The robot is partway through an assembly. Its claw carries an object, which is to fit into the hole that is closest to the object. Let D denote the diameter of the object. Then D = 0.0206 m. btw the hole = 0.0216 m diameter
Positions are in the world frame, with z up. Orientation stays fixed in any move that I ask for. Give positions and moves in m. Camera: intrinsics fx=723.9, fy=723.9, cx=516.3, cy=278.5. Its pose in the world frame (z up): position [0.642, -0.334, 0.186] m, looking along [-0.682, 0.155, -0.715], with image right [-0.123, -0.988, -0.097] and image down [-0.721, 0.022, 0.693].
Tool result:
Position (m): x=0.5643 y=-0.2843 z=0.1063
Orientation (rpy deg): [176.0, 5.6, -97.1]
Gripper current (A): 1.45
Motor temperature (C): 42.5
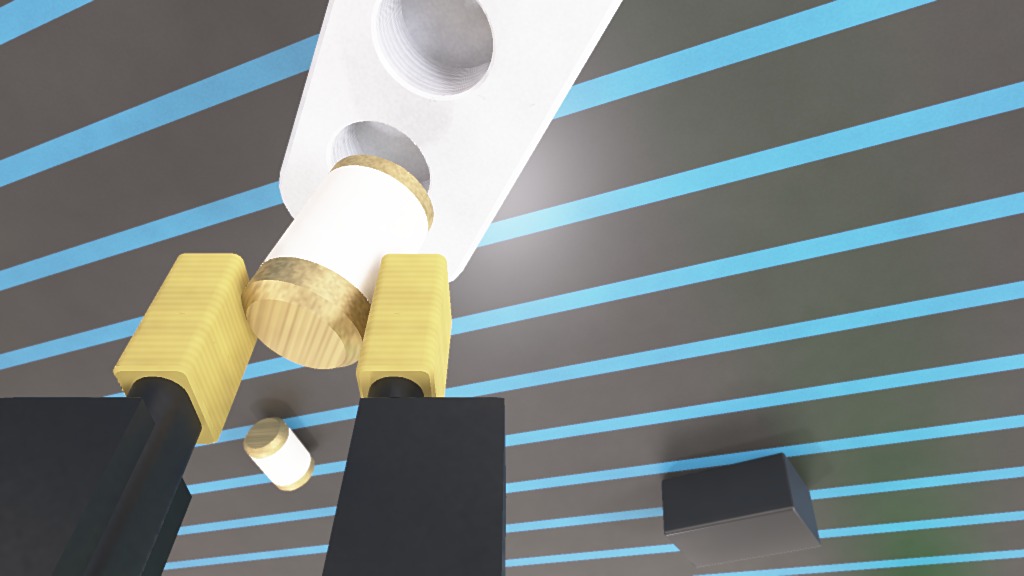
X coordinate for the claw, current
0.5643 m
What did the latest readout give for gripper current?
1.45 A
